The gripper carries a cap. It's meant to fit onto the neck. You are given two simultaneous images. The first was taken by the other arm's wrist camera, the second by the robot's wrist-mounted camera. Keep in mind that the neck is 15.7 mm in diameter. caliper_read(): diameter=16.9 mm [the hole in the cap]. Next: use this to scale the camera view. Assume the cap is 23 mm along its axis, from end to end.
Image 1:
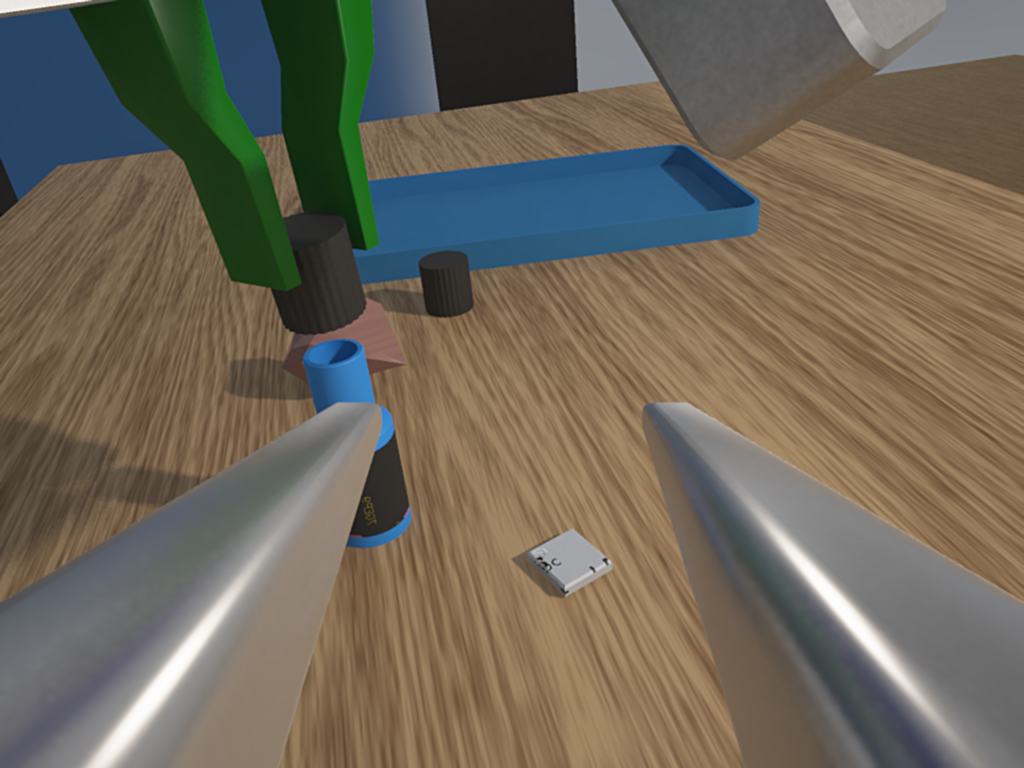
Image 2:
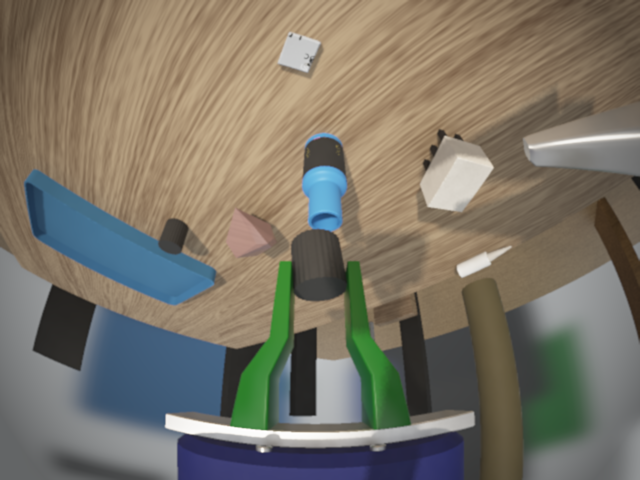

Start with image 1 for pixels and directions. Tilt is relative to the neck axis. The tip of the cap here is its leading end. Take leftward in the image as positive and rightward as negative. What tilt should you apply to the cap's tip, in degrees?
3°
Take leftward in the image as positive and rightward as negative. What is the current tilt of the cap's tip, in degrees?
-3°
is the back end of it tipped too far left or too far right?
left
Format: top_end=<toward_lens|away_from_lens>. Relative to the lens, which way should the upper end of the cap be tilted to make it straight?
top_end=away_from_lens
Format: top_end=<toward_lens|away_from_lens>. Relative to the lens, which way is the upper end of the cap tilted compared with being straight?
top_end=toward_lens
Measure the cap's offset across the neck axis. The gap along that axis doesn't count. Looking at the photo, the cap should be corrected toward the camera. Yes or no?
Yes
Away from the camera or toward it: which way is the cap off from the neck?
away
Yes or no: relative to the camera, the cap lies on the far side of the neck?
Yes
